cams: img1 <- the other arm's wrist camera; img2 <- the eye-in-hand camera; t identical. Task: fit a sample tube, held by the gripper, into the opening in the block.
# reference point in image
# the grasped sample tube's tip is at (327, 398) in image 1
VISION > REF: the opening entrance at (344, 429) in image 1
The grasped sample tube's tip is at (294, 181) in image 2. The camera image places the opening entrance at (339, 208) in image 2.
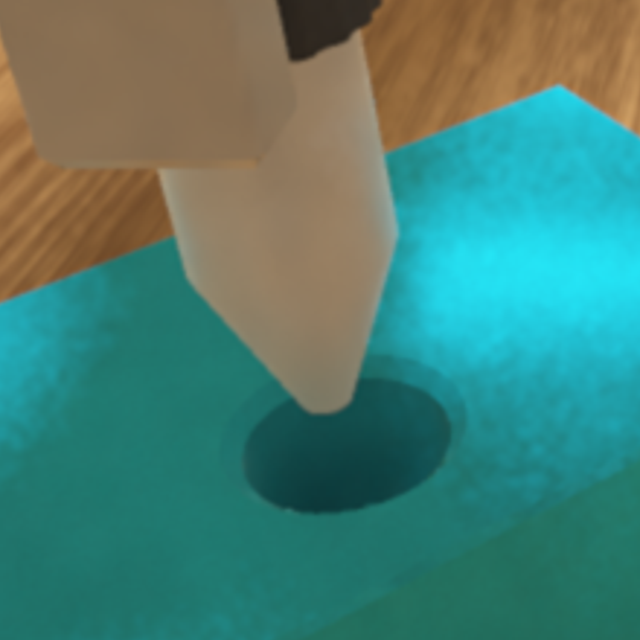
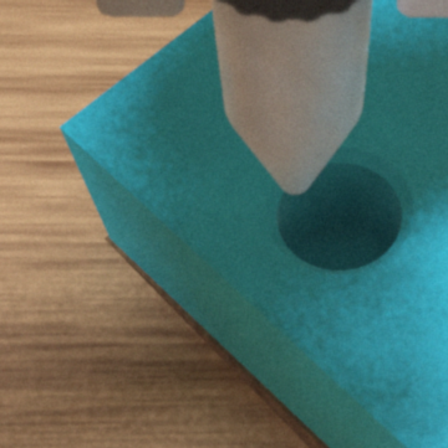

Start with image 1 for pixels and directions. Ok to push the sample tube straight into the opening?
Not yet. Tilt the sample tube's back end 2 degrees toward the viewer, pivoting on its leading end. Move the sample tube 1.1 mm to the right and 7.9 mm away from the viewer. Then push it straight in.
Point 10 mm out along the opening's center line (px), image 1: (329, 358)
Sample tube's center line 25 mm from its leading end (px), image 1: (279, 189)
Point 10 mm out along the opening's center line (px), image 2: (340, 173)
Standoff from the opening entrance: 10.8 mm
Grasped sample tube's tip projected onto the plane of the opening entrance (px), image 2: (297, 219)
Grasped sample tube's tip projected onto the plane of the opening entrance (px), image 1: (343, 476)
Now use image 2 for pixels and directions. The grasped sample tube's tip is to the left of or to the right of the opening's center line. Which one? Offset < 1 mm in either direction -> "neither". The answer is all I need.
Left
